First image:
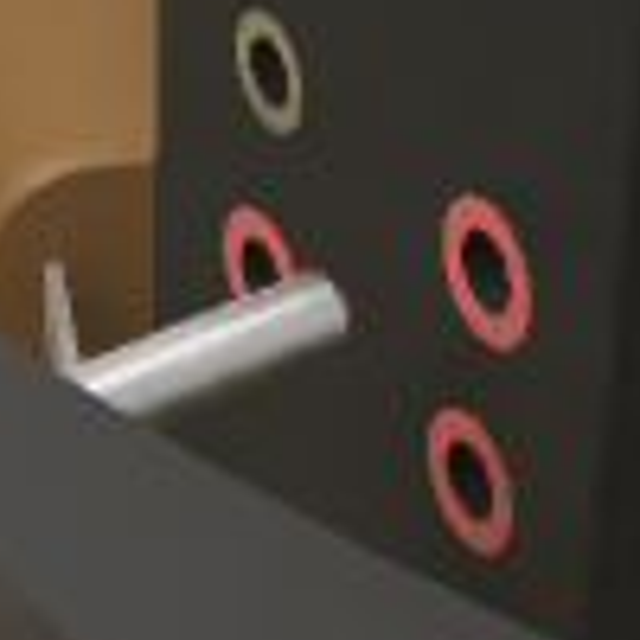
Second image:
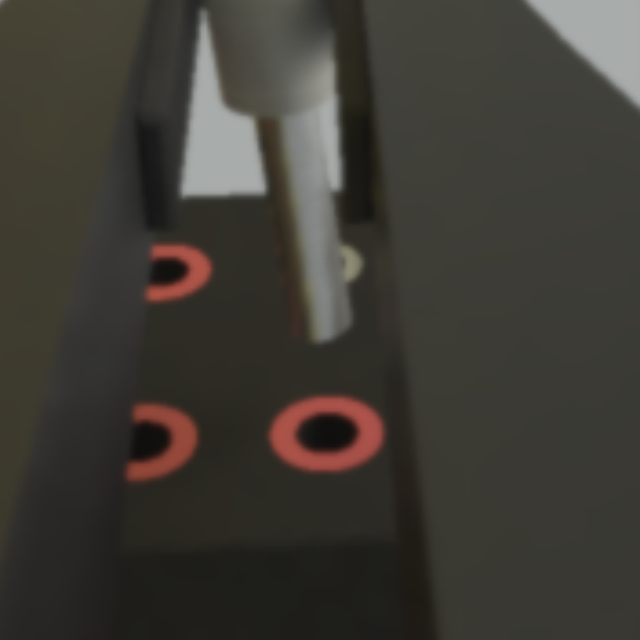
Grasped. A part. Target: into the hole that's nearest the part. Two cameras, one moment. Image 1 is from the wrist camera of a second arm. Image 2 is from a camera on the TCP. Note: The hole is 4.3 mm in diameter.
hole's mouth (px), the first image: (486, 272)
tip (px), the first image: (336, 306)
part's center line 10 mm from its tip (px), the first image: (151, 383)
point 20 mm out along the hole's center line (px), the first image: (117, 391)
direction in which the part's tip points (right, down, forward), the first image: [0.85, -0.40, 0.36]
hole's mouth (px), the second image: (327, 433)
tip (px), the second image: (321, 329)
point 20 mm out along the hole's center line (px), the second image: (315, 174)
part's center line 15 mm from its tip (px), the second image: (288, 130)
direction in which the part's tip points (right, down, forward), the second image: [0.13, 0.89, 0.44]
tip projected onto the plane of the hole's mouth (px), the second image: (326, 423)
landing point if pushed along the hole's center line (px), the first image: (474, 261)
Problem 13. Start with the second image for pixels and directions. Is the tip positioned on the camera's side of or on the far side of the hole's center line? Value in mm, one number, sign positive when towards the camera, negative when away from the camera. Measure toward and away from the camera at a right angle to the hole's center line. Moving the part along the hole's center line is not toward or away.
-1
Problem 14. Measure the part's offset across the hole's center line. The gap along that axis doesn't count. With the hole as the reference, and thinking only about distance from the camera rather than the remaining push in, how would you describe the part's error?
Further from the camera than the target
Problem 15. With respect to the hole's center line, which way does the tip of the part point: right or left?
right
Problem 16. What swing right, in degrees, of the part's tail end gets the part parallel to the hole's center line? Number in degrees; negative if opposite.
6
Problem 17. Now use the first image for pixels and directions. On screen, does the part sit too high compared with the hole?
Yes
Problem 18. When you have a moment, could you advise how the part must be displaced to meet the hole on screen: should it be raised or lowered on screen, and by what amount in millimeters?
Lowered, 1 mm
